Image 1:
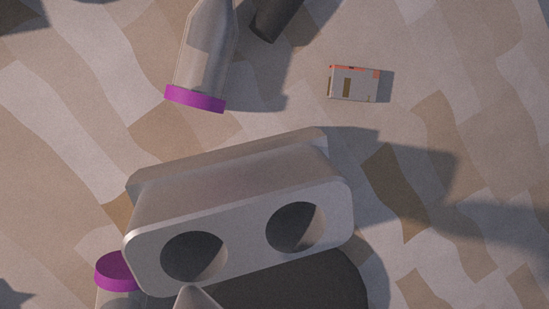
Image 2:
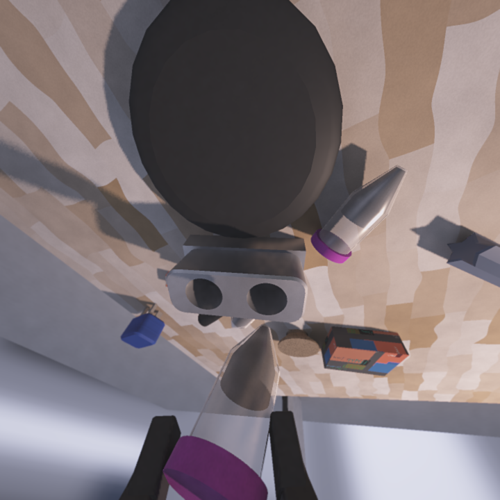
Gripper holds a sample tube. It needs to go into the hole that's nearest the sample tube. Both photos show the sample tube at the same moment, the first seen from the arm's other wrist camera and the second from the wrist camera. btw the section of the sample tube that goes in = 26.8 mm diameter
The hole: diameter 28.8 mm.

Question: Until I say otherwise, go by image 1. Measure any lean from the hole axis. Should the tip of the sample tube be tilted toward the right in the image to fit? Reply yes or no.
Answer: yes
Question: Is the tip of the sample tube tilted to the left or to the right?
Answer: The tip is tilted to the left.
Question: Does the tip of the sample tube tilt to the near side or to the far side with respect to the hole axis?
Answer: far side
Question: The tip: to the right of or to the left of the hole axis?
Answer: left
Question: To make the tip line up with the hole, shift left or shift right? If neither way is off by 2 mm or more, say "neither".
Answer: neither
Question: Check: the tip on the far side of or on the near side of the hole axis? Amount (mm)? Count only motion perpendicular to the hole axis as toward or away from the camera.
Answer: 4.0 mm to the near side
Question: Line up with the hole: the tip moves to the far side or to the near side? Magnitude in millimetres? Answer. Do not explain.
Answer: 4.0 mm to the far side
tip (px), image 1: (189, 290)
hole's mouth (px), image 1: (194, 257)
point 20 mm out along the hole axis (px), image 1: (192, 294)
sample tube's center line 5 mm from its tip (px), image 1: (191, 300)
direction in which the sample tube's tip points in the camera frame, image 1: [-0.38, -0.36, 0.85]
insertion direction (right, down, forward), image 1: [-0.21, -0.40, 0.89]
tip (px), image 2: (264, 328)
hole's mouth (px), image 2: (266, 299)
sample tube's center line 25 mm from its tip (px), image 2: (252, 366)
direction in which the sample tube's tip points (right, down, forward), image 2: [0.32, -0.39, 0.86]
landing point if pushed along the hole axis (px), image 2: (266, 304)
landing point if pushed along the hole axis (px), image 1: (191, 250)
